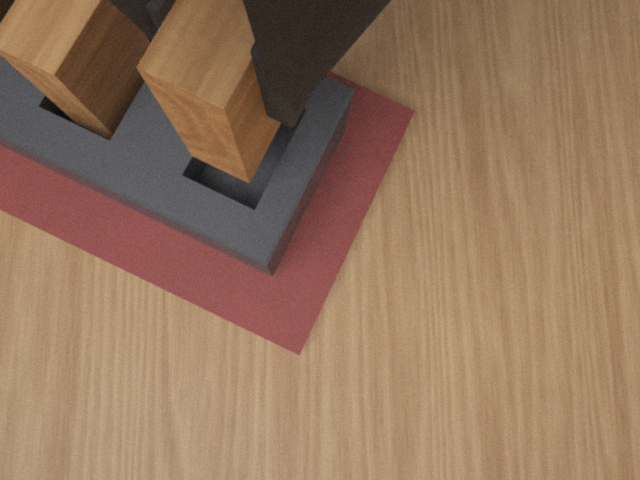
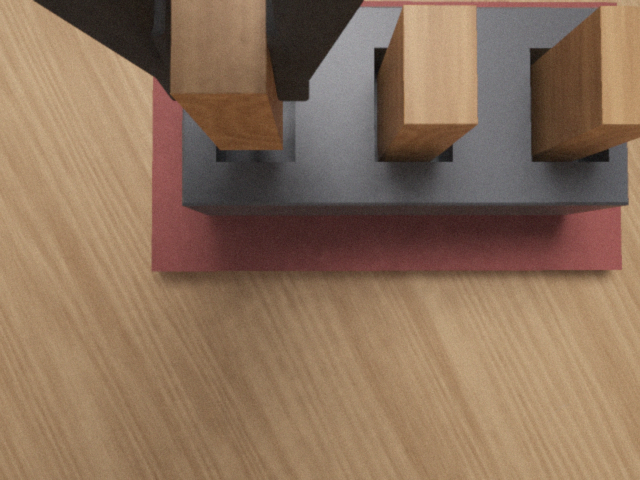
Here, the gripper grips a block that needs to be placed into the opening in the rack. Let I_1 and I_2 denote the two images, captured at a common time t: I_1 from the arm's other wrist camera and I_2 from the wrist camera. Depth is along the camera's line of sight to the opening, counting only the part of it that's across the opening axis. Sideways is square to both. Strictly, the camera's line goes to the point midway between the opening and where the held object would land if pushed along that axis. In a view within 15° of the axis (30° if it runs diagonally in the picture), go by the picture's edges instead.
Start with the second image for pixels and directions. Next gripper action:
It's lined up and straight, so push it straight in.
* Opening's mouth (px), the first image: (245, 141)
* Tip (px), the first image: (244, 125)
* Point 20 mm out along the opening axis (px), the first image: (237, 112)
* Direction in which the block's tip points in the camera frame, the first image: [-0.05, 0.16, 0.99]
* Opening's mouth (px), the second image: (255, 104)
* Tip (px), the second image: (251, 99)
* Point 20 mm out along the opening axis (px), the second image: (246, 79)
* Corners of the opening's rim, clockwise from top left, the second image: (216, 46), (295, 47), (295, 162), (216, 162)
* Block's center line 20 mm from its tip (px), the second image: (240, 71)
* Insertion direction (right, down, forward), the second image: [-0.02, 0.03, 1.00]
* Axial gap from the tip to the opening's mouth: 9.0 mm
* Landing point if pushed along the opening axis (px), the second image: (255, 109)
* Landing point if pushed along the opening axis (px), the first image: (247, 137)
